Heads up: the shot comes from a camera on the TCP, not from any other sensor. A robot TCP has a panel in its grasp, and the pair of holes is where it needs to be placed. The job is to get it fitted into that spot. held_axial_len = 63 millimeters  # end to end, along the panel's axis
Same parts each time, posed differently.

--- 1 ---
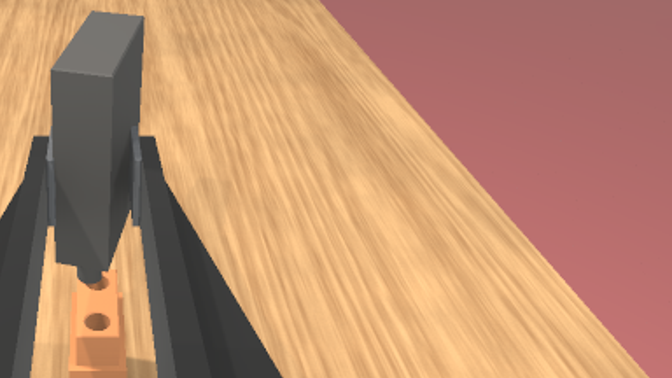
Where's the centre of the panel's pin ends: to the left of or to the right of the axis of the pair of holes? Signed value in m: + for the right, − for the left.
0.0000
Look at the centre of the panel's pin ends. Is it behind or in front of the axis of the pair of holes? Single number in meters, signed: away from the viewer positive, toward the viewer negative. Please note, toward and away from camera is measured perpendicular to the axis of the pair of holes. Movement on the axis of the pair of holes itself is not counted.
-0.0040
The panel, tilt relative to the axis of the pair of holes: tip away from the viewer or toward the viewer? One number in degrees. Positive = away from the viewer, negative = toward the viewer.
3
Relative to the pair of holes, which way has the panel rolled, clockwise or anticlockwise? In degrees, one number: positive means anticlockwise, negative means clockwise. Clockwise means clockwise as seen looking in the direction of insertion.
-14
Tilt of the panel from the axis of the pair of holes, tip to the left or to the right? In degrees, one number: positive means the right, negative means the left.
-1
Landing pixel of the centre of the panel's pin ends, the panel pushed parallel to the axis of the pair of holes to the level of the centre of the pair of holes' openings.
[97, 309]

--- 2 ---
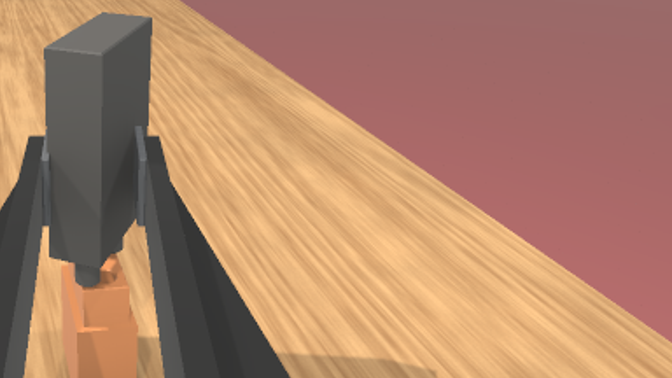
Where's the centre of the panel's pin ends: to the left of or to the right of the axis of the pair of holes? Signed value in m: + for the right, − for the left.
0.0008
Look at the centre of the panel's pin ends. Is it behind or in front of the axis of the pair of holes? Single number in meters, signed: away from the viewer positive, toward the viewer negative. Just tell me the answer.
-0.0049
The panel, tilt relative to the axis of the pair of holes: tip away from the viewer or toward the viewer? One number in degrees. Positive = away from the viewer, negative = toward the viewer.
1
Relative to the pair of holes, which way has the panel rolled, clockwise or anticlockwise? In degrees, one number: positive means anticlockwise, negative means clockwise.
-32
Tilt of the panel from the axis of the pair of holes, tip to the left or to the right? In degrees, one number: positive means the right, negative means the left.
0
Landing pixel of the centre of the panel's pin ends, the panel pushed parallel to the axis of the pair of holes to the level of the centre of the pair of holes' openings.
[99, 269]

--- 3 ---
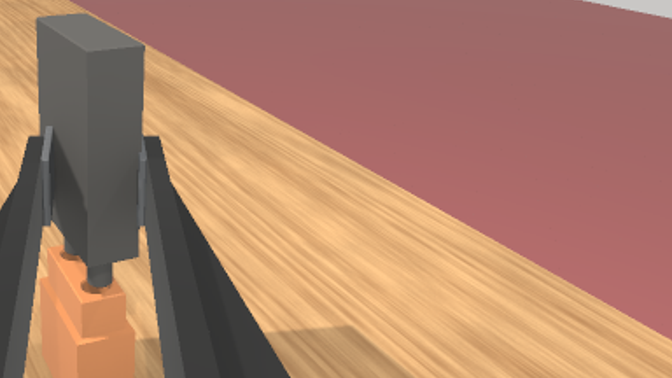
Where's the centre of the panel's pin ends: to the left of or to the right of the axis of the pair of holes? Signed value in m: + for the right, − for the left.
0.0008
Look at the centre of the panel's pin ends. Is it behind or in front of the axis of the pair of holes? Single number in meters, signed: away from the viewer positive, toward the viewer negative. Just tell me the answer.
-0.0019
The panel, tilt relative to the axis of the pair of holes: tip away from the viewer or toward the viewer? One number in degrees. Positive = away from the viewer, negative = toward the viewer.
0
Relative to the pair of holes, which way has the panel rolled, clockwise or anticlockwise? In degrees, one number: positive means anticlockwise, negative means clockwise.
2
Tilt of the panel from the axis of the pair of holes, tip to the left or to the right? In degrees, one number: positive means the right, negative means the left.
0
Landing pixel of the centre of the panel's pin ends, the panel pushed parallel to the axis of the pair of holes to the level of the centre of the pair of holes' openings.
[87, 272]

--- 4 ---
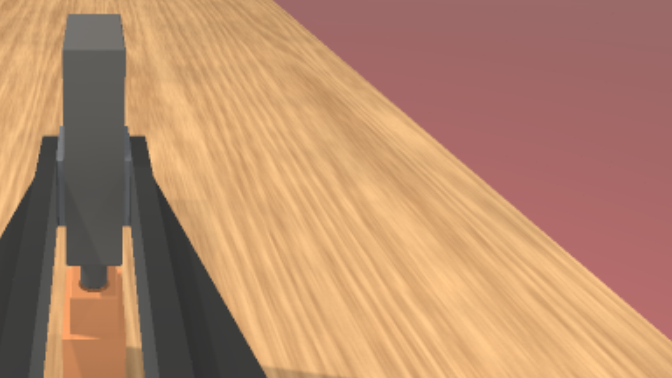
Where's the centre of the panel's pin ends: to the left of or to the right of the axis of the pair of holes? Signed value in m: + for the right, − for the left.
0.0000
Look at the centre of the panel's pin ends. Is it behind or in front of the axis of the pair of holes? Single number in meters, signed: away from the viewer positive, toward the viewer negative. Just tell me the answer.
0.0000
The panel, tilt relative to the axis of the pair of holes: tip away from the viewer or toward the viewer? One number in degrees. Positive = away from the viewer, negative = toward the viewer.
0
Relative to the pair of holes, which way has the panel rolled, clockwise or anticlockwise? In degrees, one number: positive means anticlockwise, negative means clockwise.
0
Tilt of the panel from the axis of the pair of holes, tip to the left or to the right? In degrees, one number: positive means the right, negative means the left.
0
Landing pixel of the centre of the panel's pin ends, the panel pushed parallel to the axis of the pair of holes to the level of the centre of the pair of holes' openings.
[94, 265]

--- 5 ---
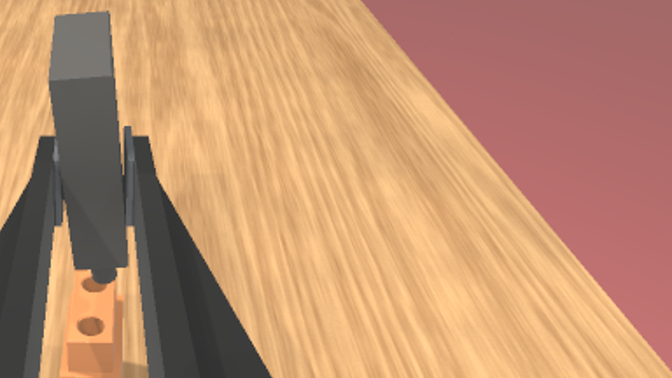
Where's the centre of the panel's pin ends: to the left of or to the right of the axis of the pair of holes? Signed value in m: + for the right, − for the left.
0.0032
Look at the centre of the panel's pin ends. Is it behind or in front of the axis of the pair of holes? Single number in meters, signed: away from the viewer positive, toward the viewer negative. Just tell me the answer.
0.0051
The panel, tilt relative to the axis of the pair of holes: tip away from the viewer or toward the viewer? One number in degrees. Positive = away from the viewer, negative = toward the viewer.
3
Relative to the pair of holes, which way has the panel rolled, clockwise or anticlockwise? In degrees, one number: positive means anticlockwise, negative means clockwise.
3
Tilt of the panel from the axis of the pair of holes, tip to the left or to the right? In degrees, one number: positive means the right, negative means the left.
4
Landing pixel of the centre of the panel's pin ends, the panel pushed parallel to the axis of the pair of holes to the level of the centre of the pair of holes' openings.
[104, 291]

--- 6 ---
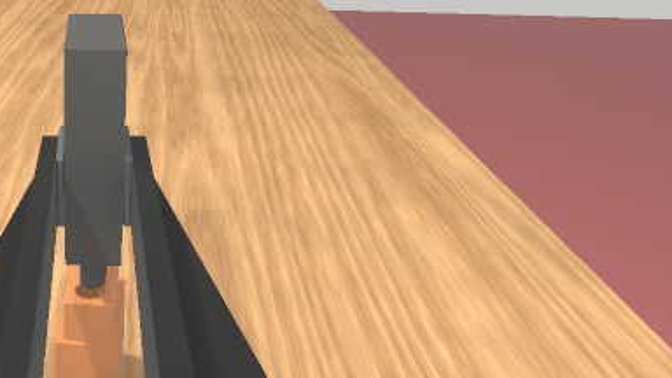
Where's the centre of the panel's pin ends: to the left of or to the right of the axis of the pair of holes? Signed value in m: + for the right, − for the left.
-0.0001
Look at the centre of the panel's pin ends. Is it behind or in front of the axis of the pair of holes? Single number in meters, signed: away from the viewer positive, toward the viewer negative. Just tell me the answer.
-0.0001
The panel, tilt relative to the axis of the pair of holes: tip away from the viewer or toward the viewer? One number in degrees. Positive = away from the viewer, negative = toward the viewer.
0
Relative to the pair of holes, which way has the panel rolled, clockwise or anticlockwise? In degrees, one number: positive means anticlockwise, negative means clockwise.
6
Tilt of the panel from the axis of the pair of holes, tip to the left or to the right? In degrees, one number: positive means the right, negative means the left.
0
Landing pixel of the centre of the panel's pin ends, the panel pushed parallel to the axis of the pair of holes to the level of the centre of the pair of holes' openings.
[92, 272]

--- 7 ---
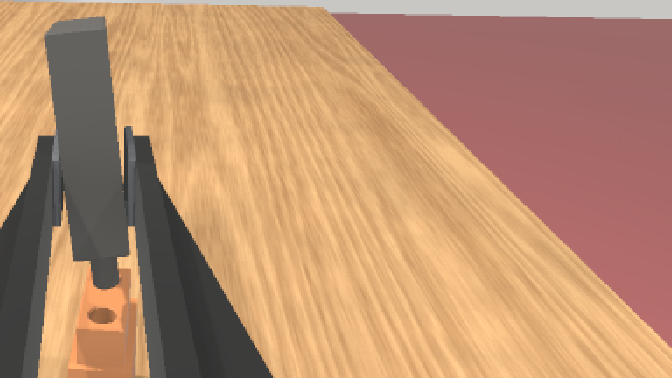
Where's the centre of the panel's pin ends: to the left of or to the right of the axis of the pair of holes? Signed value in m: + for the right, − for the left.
0.0001
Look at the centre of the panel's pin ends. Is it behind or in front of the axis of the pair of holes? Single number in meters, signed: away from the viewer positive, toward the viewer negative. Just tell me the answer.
-0.0001
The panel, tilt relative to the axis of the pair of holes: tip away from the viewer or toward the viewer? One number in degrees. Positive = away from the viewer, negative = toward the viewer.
-8
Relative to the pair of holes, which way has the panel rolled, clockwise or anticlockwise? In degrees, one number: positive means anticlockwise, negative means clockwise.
6
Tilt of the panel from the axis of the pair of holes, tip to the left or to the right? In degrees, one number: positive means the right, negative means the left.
7
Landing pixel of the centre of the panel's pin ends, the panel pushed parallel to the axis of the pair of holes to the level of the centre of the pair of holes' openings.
[106, 296]

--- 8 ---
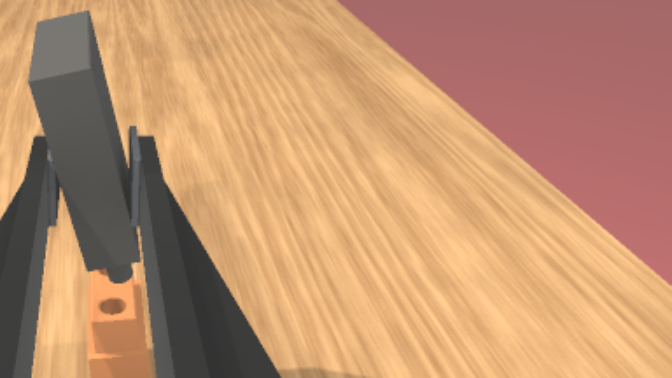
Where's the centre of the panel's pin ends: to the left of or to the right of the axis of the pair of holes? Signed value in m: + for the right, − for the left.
0.0030
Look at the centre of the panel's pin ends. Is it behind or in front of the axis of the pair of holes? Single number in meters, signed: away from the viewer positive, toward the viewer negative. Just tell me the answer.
-0.0027
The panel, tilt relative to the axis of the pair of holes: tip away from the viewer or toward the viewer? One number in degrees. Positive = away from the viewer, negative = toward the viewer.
4
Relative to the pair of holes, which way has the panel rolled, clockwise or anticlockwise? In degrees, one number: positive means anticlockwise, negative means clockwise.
0
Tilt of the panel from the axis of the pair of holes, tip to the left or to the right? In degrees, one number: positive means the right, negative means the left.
7
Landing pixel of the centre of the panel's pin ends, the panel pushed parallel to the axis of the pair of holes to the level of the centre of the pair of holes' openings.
[123, 290]
